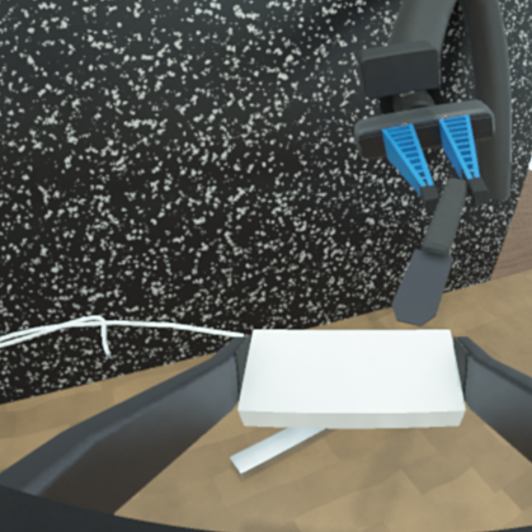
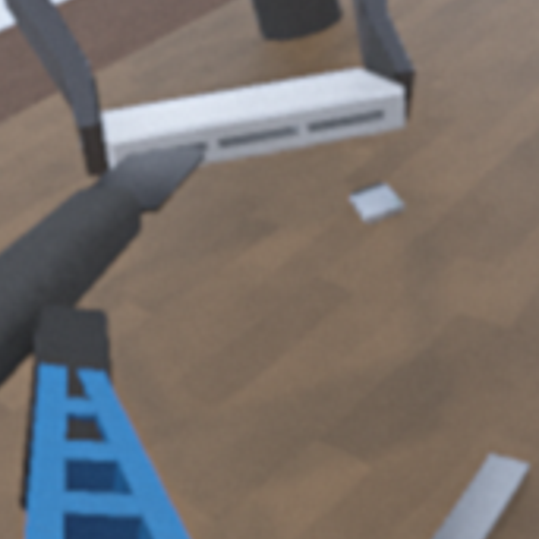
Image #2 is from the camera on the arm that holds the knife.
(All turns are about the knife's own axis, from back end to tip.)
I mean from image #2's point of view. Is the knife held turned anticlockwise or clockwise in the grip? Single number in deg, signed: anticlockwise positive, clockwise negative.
12

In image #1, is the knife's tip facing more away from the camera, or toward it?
toward

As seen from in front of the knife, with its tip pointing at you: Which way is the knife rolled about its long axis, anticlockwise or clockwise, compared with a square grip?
clockwise
